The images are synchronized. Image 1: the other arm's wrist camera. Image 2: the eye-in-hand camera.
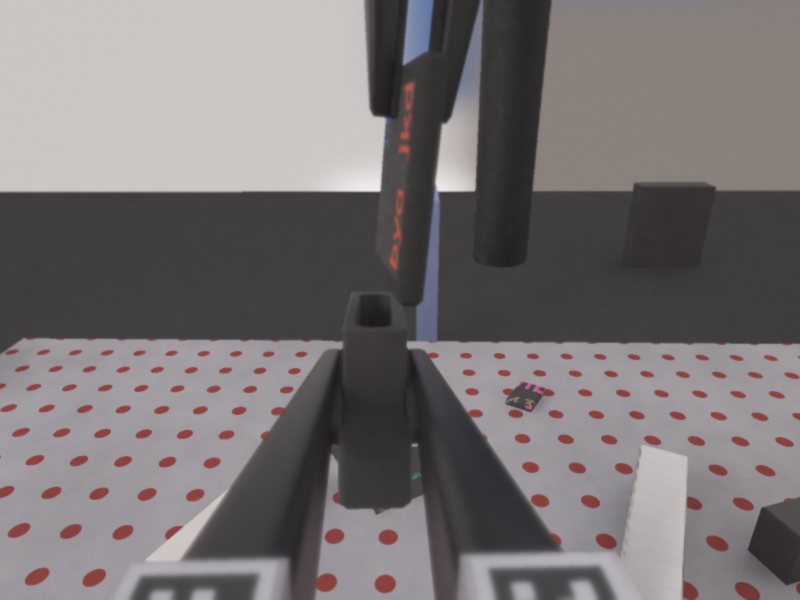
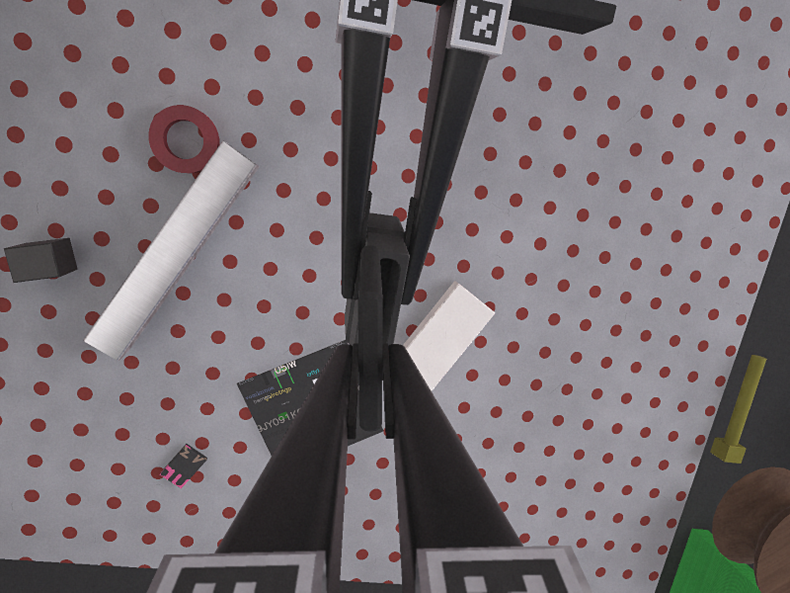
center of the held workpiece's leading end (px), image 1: [395, 284]
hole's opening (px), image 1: [375, 307]
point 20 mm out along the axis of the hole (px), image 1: [375, 232]
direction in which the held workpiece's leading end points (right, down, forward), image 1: [-0.09, 0.96, 0.28]
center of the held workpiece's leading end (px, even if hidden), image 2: [370, 300]
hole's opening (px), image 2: [379, 313]
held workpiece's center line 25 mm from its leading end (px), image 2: [370, 328]
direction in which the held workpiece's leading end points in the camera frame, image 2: [-0.04, -0.32, 0.94]
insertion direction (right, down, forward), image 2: [-0.11, -0.41, 0.90]
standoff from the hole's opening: 8 mm
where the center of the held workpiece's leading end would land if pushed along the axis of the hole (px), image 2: [369, 292]
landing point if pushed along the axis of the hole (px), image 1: [394, 314]

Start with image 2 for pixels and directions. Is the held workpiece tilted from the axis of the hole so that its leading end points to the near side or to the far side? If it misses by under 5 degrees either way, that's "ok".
far side

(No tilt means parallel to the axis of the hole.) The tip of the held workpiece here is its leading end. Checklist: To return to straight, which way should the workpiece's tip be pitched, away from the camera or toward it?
The tip should be pitched 6° toward the camera.

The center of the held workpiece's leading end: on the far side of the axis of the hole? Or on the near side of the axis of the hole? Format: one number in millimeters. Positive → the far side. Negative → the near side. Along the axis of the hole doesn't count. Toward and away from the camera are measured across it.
-9

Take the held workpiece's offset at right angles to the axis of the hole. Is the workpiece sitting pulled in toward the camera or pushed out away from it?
Pulled in toward the camera, 9 mm.

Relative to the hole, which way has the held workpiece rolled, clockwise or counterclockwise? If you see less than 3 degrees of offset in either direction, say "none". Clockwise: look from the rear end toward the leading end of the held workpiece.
counterclockwise

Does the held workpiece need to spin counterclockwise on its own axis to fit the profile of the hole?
no

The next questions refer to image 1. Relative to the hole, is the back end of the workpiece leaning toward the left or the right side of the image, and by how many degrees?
Toward the right side, 5 degrees

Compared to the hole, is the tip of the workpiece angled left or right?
Left.
